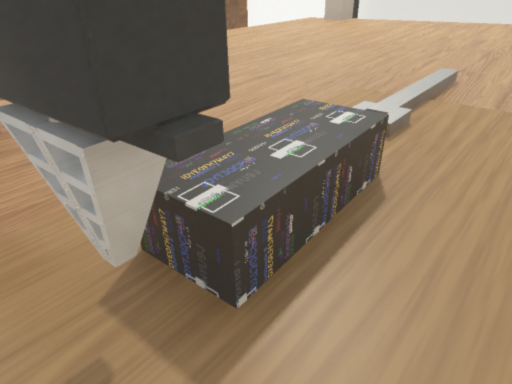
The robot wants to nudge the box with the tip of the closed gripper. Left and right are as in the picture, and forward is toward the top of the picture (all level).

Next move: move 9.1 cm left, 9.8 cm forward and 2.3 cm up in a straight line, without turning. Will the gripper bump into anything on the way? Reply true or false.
false
